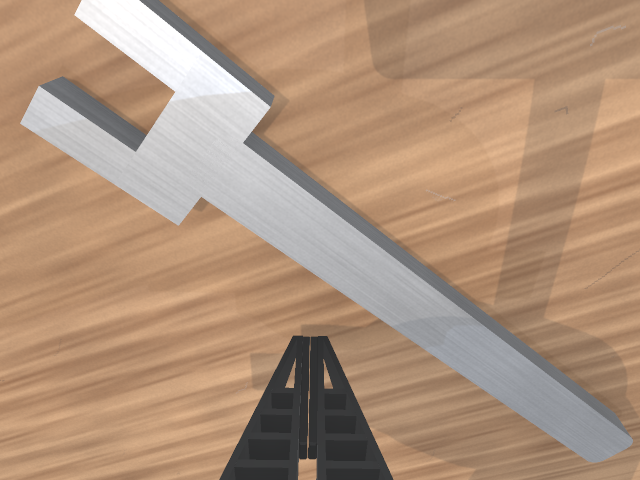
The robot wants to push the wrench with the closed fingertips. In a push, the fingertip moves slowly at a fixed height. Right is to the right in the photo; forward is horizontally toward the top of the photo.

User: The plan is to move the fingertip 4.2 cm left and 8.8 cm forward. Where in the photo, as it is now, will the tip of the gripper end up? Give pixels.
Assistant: (121, 60)

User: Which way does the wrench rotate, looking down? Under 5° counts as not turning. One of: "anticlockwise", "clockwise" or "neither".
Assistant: clockwise

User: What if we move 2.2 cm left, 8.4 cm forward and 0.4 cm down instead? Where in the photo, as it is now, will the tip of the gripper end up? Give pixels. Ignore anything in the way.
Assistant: (213, 74)

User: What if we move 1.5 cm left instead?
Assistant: (263, 343)
